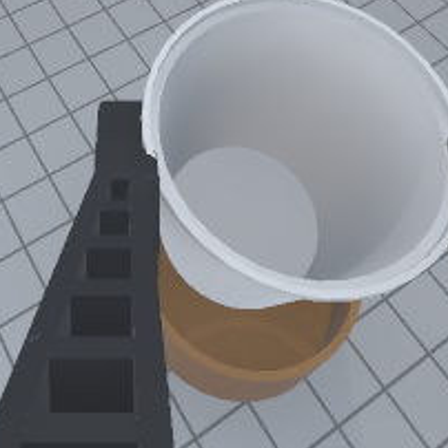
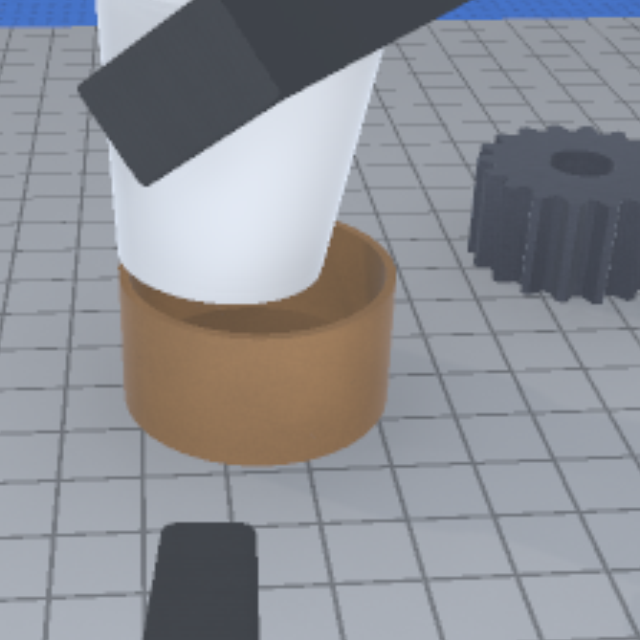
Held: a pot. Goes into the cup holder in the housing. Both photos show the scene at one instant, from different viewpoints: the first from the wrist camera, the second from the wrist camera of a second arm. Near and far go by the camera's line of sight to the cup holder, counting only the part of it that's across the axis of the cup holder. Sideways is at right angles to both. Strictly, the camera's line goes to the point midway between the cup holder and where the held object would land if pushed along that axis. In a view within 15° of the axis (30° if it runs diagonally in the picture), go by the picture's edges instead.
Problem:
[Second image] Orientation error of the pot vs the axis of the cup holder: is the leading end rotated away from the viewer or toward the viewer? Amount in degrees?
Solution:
toward, 1 degree
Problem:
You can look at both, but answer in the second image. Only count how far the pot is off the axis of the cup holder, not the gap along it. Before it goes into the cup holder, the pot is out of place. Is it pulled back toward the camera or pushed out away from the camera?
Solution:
Pushed out
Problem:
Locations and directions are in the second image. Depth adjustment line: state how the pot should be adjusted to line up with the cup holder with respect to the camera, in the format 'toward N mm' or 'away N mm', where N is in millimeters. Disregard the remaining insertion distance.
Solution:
toward 1.6 mm
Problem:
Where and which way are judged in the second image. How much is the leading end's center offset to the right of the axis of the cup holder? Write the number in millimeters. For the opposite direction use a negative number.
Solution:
-6.0
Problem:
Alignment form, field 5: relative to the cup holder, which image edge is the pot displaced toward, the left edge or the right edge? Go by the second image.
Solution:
Left edge
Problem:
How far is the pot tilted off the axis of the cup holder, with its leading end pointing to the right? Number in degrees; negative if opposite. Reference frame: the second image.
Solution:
-5
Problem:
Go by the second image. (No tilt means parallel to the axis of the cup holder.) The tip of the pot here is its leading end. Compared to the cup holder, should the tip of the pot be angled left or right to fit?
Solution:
Right.
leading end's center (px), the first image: [239, 220]
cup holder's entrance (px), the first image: [248, 253]
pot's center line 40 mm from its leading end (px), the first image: [290, 145]
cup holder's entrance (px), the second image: [257, 267]
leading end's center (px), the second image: [220, 254]
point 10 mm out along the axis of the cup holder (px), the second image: [257, 211]
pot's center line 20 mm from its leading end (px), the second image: [231, 138]
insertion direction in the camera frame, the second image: [-0.01, 0.87, 0.50]
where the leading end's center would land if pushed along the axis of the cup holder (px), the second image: [220, 262]
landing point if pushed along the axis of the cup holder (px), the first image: [238, 223]
